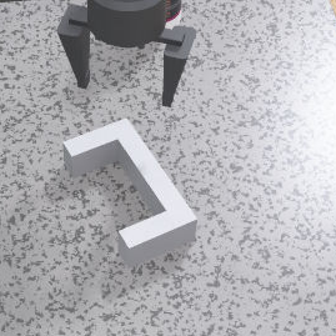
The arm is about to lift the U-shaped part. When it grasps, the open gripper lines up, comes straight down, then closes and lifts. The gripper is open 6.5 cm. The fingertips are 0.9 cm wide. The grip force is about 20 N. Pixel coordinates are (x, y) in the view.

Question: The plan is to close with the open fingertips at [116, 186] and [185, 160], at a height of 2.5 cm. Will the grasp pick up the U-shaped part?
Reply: Yes
